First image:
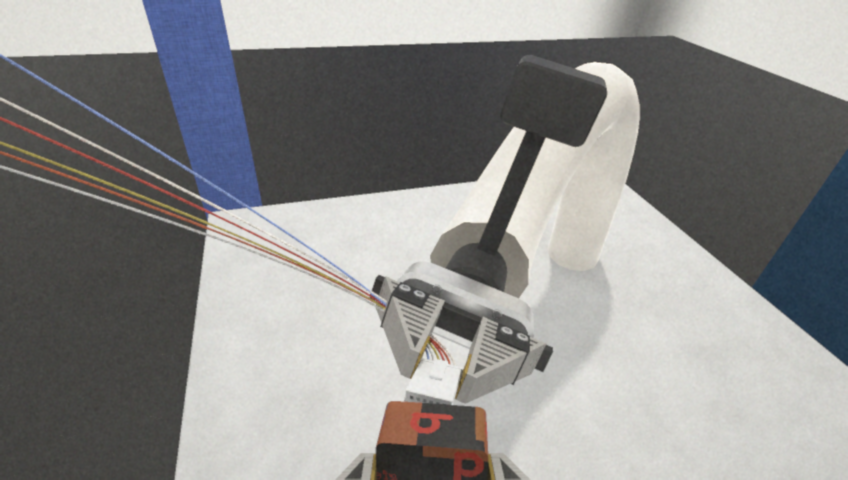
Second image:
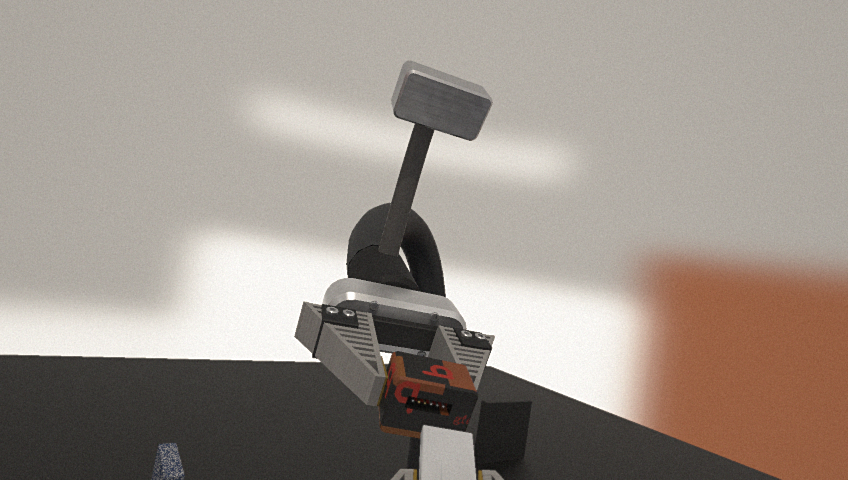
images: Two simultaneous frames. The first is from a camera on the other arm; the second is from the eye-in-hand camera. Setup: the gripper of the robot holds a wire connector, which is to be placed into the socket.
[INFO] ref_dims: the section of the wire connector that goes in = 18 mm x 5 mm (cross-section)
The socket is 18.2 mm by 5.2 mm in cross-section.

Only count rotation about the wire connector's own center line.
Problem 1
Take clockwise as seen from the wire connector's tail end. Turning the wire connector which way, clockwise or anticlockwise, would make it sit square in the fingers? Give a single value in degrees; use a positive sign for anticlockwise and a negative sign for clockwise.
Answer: 12
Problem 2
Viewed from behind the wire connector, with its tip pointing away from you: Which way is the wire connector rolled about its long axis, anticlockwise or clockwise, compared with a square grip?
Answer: clockwise
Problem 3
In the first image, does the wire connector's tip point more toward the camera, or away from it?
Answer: toward
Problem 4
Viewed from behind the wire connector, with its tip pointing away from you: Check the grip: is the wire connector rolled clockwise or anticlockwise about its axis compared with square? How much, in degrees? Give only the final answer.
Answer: 12° clockwise
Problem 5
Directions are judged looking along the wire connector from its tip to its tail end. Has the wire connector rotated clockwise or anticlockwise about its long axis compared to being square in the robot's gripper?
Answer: anticlockwise
